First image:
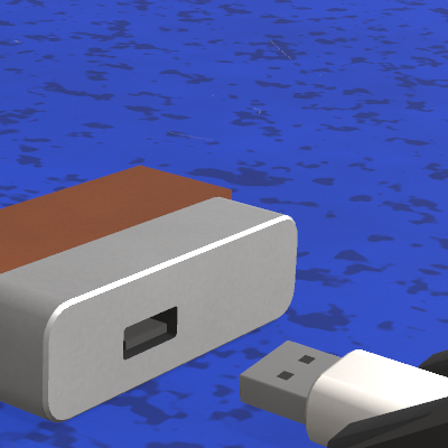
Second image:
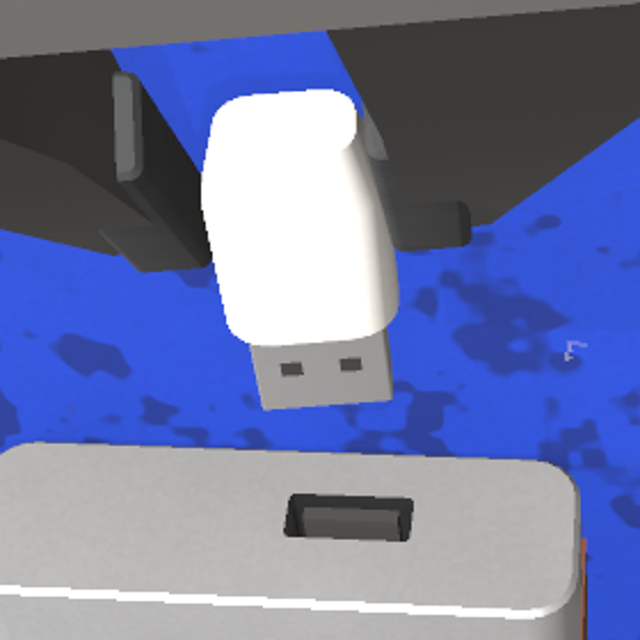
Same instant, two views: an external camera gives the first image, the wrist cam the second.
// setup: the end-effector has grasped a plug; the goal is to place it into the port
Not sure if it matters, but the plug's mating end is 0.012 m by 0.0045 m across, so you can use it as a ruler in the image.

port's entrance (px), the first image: (150, 332)
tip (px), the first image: (263, 370)
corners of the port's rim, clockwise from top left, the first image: (123, 328), (177, 305), (176, 336), (122, 361)
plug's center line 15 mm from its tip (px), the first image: (352, 400)
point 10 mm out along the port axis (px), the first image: (203, 350)
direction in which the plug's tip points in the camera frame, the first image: [-0.82, -0.24, 0.53]
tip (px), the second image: (328, 387)
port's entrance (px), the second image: (348, 517)
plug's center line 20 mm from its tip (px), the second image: (302, 238)
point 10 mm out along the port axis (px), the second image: (338, 456)
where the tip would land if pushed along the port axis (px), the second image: (349, 519)
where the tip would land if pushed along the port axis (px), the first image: (150, 331)
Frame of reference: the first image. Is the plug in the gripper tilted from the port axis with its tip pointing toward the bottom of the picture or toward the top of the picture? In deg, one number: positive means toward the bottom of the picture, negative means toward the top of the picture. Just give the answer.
-0.2
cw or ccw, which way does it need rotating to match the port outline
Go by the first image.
cw
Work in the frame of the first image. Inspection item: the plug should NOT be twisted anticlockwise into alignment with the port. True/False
True
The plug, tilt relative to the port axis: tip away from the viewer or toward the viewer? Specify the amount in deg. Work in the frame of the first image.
toward, 0.4 deg
